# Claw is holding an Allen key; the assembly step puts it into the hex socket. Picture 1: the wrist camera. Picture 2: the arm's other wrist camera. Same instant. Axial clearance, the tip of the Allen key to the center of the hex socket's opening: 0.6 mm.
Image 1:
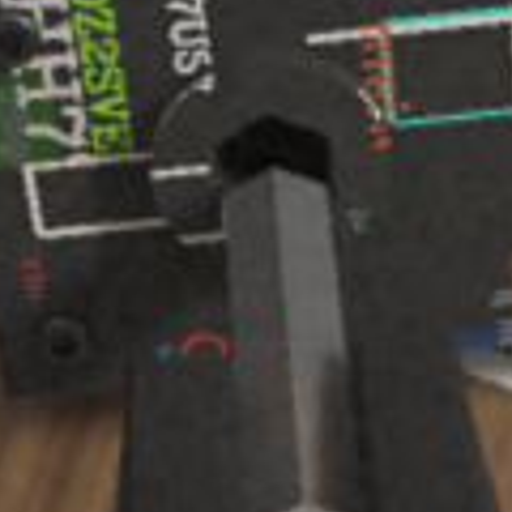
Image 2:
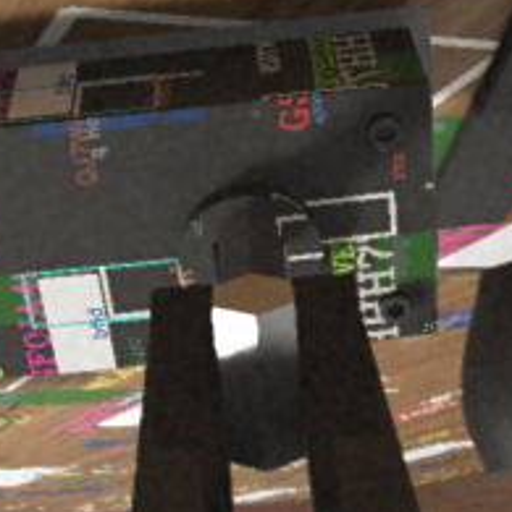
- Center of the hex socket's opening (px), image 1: (272, 173)
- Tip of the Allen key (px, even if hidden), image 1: (276, 208)
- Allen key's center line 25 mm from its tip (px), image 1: (299, 457)
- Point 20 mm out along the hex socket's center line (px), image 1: (286, 334)
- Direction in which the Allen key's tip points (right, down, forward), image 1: [-0.11, -0.54, 0.83]
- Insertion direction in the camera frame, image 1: [-0.10, -0.43, 0.90]
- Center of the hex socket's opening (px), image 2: (250, 256)
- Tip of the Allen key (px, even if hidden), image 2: (249, 241)
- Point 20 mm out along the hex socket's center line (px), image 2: (260, 359)
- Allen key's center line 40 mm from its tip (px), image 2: (264, 429)
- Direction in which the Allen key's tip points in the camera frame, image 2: [-0.09, -0.31, 0.95]
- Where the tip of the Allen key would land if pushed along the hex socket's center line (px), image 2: (248, 238)
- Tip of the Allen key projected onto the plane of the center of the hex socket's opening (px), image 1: (276, 204)
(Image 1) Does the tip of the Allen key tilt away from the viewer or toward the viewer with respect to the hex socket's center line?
Toward
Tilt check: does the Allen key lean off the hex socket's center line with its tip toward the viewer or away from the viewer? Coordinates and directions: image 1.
Toward
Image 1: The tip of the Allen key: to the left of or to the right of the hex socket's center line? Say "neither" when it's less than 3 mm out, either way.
neither
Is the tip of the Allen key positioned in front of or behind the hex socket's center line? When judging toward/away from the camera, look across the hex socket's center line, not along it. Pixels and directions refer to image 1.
Behind
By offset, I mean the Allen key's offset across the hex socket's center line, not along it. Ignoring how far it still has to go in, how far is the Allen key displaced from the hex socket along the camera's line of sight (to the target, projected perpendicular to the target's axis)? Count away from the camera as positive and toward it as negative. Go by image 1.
+2.6 mm
